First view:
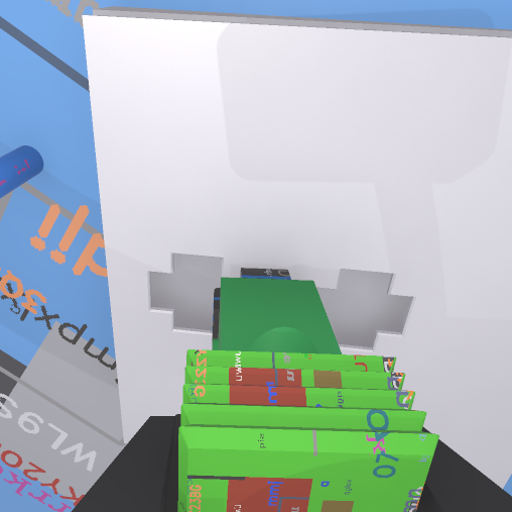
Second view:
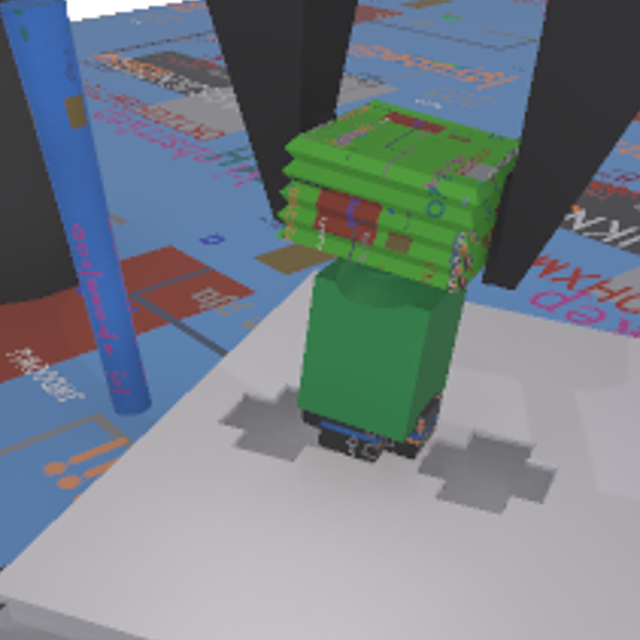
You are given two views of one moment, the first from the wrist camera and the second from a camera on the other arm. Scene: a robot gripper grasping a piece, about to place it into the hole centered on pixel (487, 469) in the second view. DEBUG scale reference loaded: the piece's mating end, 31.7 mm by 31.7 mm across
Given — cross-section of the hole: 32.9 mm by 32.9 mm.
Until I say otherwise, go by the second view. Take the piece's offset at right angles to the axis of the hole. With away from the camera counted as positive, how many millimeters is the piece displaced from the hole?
9.7 mm
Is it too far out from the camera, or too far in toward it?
Too far out from the camera, 9.7 mm.
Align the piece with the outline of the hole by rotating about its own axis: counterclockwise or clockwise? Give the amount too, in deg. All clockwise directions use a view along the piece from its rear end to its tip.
0 deg
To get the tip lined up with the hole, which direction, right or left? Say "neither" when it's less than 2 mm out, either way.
Right
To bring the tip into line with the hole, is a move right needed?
Yes
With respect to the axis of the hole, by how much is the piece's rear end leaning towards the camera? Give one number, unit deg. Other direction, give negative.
-4
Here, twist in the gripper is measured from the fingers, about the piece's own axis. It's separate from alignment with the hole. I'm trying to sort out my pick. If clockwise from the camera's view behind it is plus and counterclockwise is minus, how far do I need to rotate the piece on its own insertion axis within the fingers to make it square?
-2°
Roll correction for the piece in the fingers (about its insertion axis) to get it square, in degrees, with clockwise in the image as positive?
-2°
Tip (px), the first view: (260, 308)
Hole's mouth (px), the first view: (357, 312)
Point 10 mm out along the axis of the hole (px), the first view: (363, 333)
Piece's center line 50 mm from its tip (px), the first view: (278, 430)
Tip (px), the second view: (368, 429)
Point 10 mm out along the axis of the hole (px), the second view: (490, 436)
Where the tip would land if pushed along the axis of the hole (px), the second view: (367, 439)
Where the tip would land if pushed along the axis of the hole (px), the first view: (260, 302)
